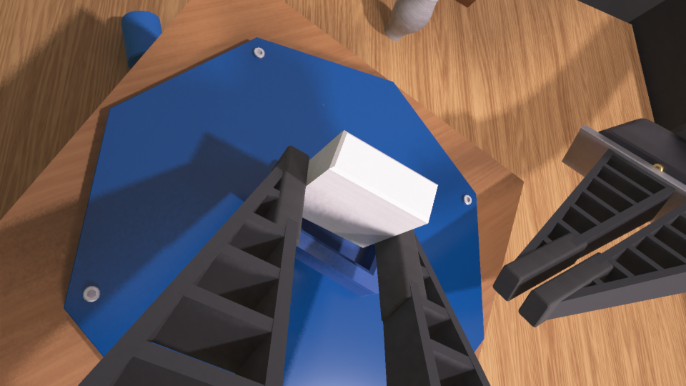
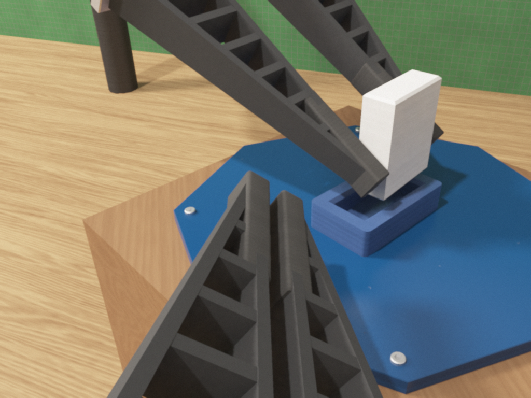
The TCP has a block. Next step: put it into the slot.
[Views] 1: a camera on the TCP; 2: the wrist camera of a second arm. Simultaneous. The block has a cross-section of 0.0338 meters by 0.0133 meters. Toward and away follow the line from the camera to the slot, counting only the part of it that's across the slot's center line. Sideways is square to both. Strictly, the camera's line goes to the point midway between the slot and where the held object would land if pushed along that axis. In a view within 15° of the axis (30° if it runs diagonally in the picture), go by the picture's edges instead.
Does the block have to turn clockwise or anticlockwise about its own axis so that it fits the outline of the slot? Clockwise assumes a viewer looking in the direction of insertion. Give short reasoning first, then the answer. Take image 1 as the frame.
Across its leading end, its midline runs from [288, 191] to [364, 231]
Matched to the slot, that would run from [290, 188] to [363, 234]
So it's rolled about 5° anticlockwise
=> Clockwise
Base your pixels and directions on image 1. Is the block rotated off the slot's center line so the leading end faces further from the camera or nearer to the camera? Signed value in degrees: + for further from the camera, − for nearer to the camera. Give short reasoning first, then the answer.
Leading end at [327, 211]
30 mm back along its center line: [368, 187]
If it were straight, that would be at [368, 187]
The difference has a component of 0.0 px further from the camera
At about 2.71 px/mm, that's 0.0 / 2.71 = 0.0 mm
Its back end leans asin(0.0 / 30) = 0° that way
=> 0
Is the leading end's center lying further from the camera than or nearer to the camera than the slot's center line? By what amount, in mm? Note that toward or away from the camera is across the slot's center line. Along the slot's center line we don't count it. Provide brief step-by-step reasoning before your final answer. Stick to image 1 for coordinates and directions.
Image 1: leading end at [327, 211], slot at [339, 226]
Image 2: leading end at [391, 179], slot at [378, 191]
Let g be the gap along the axis, d the offset away from image 1's camera, and s the offset downward in image 1
s ≈ -6.8 mm
In image 1 it looks -1.4 mm out along the axis: 0.49 g + 0.87 d + 0.03 s = -1.4
In image 2 it looks 5.7 mm out along the axis: 0.85 g - 0.49 d - 0.2 s = 5.7
Solving: g = 3.3 mm, d = -3.2 mm
=> Nearer, 3.2 mm
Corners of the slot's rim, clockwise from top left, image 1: [307, 183], [385, 233], [371, 270], [288, 219]
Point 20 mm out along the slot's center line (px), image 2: [382, 148]
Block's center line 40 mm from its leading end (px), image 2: [403, 87]
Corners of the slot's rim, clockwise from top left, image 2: [333, 201], [389, 169], [420, 183], [364, 217]
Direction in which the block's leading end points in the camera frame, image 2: [0.02, 0.84, 0.55]
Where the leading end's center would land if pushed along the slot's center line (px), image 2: [391, 186]
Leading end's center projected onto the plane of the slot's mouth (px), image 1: [323, 214]
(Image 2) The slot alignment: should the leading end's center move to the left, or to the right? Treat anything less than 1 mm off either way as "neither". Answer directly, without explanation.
Left
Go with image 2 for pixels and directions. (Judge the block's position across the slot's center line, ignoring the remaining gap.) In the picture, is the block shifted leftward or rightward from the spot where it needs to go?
It's shifted rightward.
